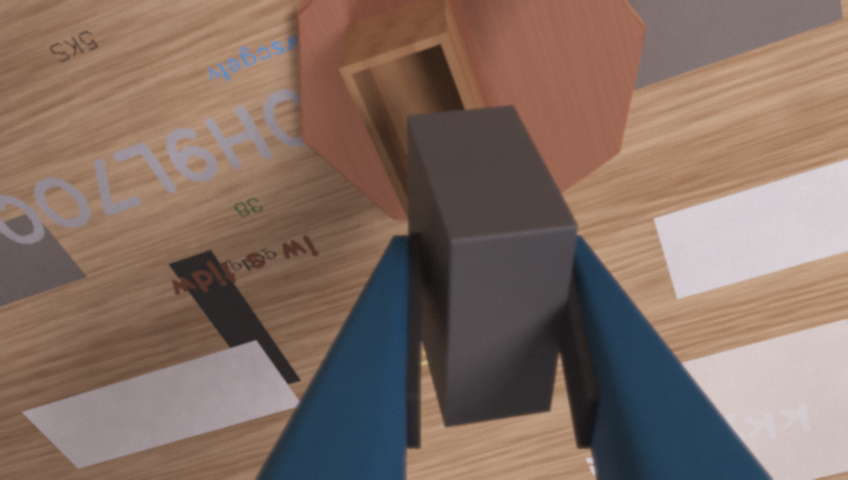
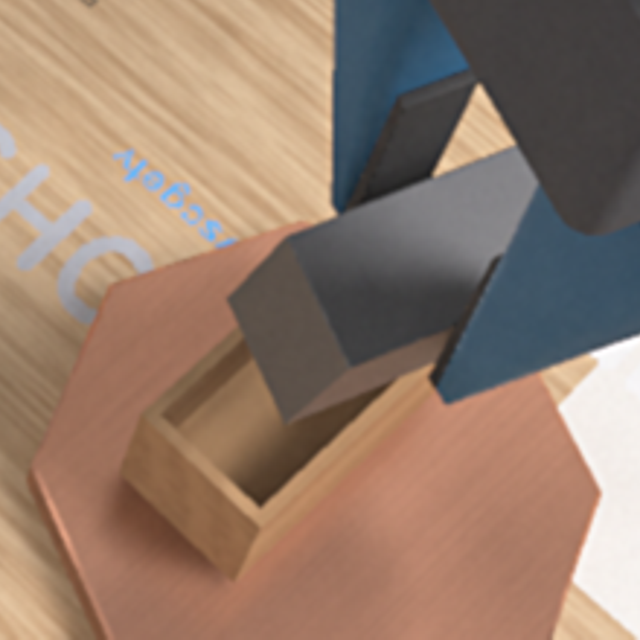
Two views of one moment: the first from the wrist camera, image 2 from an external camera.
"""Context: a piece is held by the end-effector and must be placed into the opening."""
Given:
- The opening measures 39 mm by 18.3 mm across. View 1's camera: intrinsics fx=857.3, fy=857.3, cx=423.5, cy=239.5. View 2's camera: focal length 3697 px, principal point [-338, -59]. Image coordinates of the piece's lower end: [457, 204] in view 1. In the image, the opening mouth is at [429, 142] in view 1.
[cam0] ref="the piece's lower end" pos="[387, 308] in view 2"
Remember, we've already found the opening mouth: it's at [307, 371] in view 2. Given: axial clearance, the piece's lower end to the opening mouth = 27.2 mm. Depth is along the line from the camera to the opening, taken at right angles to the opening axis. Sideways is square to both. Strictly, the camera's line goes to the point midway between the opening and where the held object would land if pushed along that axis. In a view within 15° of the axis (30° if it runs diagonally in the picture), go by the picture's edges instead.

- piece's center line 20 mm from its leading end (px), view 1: [484, 279]
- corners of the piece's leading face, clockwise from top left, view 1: [406, 114], [512, 104], [499, 279], [408, 291]
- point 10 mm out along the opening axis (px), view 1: [430, 168]
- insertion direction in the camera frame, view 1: [0.00, -0.60, 0.80]
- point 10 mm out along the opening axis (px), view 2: [321, 341]
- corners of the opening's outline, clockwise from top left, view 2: [159, 414], [352, 238], [452, 328], [260, 509]
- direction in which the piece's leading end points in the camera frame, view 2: [-0.08, 0.33, 0.94]
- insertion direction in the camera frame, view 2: [-0.04, 0.50, 0.86]
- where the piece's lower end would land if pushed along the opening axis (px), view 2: [345, 391]
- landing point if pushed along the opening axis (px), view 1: [452, 127]
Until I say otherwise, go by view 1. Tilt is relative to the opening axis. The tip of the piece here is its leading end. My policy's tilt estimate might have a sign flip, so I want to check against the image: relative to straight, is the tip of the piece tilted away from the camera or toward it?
The tip is tilted toward the camera.
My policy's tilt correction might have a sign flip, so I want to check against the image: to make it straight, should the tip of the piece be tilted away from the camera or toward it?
The tip should be tilted away from the camera.
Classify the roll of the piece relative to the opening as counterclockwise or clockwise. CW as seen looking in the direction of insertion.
clockwise
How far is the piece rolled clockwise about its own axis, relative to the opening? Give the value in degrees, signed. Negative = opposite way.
20
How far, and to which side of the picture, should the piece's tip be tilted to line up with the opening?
11° to the right
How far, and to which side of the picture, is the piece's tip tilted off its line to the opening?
11° to the left
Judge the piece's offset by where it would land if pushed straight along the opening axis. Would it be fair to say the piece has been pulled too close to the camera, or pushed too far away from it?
pulled
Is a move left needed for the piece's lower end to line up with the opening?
yes
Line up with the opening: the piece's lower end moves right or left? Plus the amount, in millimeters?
4.7 mm left
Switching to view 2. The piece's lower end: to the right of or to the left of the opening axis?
right
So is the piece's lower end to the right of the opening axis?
yes
